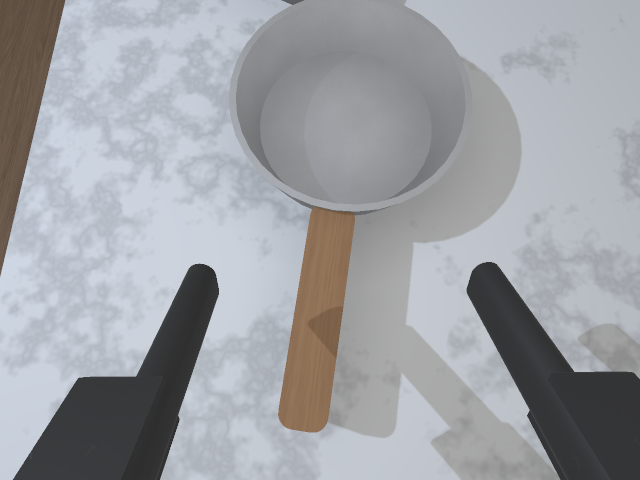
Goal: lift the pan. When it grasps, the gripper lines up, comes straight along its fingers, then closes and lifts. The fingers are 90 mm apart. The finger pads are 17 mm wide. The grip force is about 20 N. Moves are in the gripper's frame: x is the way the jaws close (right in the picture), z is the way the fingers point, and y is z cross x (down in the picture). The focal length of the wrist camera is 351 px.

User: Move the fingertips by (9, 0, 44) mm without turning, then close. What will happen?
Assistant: The fingers miss it, and close on air.

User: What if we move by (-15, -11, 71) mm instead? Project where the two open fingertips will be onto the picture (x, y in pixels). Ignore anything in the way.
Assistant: (217, 174) and (393, 174)

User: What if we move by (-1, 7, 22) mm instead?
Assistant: (230, 261) and (442, 259)

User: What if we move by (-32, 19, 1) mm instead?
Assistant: (142, 319) and (373, 317)

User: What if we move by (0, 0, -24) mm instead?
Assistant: (199, 333) and (497, 330)

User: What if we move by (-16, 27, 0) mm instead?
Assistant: (187, 334) and (412, 332)

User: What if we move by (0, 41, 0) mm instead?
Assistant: (233, 356) and (445, 354)

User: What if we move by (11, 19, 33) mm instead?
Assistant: (264, 265) and (456, 264)

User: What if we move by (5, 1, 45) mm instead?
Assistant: (252, 221) and (444, 220)
